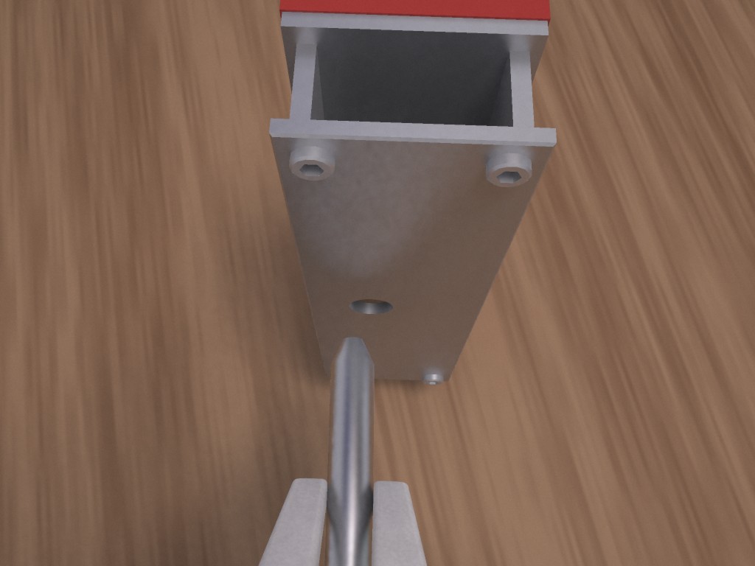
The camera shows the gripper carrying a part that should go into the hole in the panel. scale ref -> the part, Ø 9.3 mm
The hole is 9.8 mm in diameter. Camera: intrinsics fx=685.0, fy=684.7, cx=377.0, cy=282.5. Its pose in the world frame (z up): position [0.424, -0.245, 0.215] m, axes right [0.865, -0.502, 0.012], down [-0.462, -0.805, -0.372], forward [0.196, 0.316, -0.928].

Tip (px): (353, 339)
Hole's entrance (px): (371, 306)
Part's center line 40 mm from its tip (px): (349, 536)
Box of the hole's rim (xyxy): [349, 299, 392, 314]
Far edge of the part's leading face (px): (353, 342)
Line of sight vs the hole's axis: 70 degrees
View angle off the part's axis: 73 degrees
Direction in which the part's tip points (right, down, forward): [0.00, -0.93, 0.38]
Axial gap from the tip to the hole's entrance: 8.8 mm
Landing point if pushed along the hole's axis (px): (354, 302)
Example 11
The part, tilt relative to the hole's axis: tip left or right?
Left
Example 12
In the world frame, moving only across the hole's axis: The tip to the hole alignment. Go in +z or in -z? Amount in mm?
-z, 2.8 mm
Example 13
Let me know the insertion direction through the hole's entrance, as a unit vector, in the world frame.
[0.53, 0.85, 0.00]
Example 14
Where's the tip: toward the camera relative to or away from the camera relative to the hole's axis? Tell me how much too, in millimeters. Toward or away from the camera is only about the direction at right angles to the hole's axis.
Toward, 2.7 mm
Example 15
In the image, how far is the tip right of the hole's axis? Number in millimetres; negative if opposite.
-3.7
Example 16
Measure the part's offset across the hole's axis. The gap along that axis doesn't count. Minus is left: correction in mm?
3.7 mm
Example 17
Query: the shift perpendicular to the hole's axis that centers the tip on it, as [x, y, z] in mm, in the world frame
[3.1, -1.9, -2.8]
